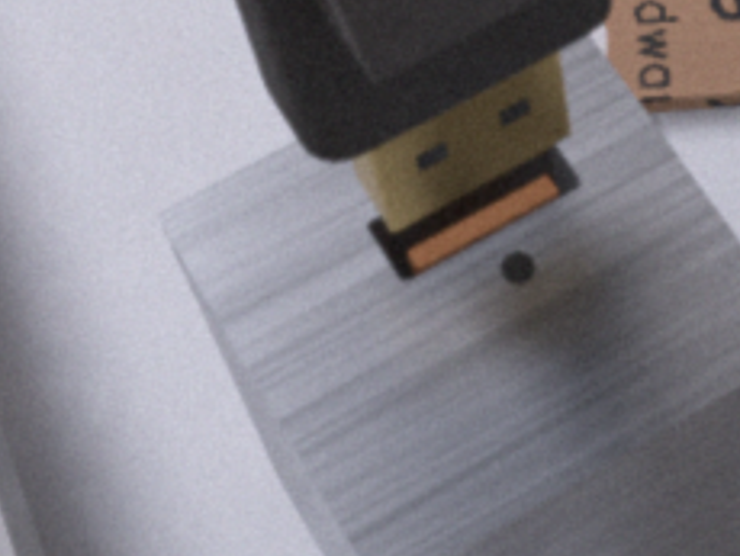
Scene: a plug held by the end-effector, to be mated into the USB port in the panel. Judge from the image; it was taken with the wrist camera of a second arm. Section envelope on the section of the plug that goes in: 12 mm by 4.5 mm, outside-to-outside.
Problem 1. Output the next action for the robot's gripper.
It's lined up and straight, so push it straight in.

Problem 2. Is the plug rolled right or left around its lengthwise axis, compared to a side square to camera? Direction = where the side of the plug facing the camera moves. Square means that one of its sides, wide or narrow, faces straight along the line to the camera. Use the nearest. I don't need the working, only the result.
Right

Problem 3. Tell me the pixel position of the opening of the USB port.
[474, 204]

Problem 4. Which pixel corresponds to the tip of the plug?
[465, 156]

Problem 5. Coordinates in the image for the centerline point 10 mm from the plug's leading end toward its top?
[444, 64]

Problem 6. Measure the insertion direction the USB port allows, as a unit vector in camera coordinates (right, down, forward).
[0.04, 0.50, 0.86]

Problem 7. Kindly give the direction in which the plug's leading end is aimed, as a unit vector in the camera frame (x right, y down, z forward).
[0.03, 0.50, 0.86]

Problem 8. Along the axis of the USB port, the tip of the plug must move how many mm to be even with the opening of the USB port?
5.5 mm

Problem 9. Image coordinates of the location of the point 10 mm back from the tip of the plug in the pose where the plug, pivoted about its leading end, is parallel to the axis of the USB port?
[444, 64]

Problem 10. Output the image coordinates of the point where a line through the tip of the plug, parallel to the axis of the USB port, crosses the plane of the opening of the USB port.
[476, 203]

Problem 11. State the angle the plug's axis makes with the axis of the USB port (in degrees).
0°
